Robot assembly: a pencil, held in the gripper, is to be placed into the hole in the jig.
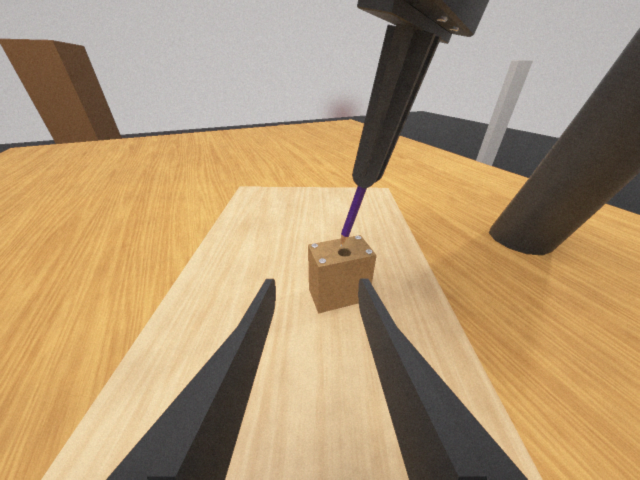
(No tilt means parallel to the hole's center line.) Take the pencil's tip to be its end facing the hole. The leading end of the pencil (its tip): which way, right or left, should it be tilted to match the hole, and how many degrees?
Right, 13.2°
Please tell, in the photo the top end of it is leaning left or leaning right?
right
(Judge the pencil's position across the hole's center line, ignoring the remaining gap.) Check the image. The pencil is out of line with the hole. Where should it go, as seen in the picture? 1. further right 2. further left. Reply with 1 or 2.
1
